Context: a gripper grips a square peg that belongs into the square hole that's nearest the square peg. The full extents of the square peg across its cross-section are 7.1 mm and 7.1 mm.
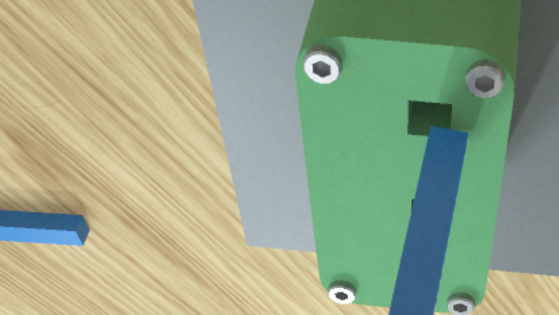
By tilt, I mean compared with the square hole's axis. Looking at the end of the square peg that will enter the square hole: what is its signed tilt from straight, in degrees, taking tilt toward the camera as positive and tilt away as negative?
5°
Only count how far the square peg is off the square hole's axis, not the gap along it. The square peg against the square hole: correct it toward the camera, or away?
toward the camera
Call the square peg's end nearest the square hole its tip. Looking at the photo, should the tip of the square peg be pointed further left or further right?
It should be pointed further left.
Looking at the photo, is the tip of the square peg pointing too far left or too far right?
It's pointing too far right.
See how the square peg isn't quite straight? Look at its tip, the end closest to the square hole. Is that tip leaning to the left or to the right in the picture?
Right
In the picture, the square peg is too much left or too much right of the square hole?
Too much right
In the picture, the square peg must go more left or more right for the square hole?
More left
